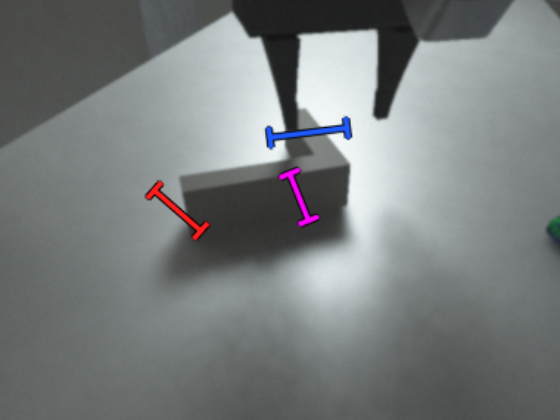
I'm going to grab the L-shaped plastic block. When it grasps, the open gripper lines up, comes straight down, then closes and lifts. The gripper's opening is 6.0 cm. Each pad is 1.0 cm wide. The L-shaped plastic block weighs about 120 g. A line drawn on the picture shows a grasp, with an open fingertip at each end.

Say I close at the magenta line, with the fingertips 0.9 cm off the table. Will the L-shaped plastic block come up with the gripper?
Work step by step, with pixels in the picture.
Open fingertips: [289, 173] and [308, 220]
Way in: clear.
The fingers overlap it by 2.6 cm from their tips.
Width at the pads: 1.9 cm
Once gripped, the pads press on it about 5° from head-on.
Weight: about 120 g
Center of mass: [287, 172], 2.1 cm horizontally from the middle of where it's gripped
The pads can hold that.
Answer: Yes.
